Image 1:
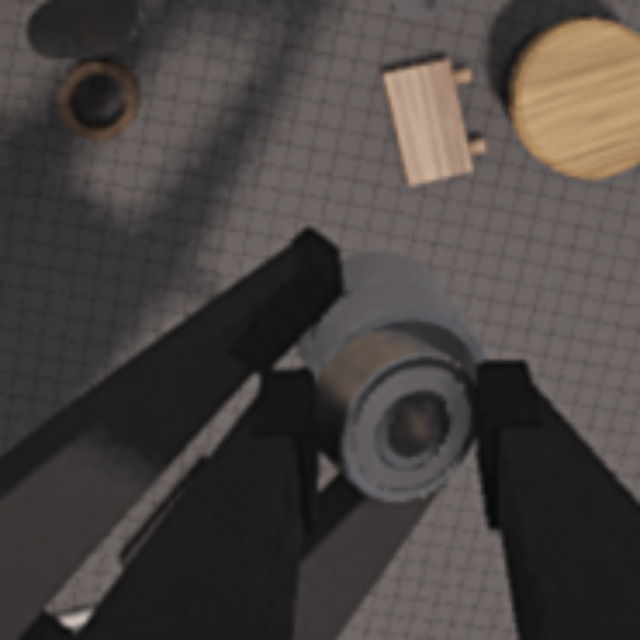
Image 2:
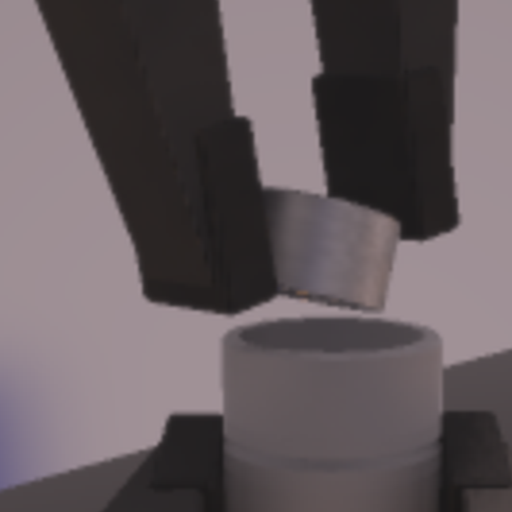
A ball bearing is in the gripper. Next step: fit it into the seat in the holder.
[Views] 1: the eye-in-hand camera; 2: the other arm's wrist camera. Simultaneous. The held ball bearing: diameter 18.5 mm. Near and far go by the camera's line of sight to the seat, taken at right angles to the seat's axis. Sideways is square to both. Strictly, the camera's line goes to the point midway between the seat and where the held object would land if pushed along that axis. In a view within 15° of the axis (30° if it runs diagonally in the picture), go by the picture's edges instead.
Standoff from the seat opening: 4.5 mm
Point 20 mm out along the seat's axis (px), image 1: (444, 463)
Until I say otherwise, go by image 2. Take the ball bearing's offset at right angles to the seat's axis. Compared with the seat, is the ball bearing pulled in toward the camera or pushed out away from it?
Pulled in
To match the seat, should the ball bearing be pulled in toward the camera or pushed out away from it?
Pushed out
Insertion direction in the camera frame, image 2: [0.00, 0.96, 0.28]
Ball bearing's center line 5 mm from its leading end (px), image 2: (302, 244)
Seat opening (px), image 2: (332, 334)
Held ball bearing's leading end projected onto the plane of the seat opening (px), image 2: (292, 338)
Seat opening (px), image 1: (406, 390)
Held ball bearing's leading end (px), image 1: (377, 402)
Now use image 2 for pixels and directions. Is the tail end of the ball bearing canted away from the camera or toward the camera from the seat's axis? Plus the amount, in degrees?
Away, 12°
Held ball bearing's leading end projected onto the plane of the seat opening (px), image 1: (370, 387)
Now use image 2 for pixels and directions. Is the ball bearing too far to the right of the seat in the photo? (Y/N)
N
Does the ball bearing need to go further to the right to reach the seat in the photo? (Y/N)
Y
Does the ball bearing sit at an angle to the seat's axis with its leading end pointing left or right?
Left
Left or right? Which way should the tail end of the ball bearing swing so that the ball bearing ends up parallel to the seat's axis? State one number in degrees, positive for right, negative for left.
-12
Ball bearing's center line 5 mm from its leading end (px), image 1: (397, 417)
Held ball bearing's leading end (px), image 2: (291, 293)
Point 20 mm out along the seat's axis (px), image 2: (332, 135)
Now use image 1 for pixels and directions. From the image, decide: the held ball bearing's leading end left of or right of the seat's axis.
Left
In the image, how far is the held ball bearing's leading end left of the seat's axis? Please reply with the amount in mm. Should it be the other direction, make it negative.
3.9
